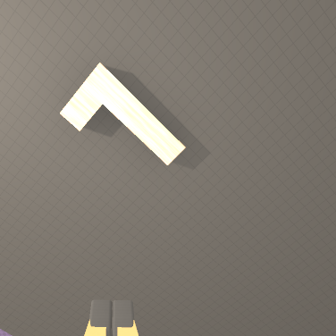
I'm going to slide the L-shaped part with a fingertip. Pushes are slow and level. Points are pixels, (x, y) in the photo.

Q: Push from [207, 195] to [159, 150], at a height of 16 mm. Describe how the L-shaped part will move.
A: It slides along with almost no turn.
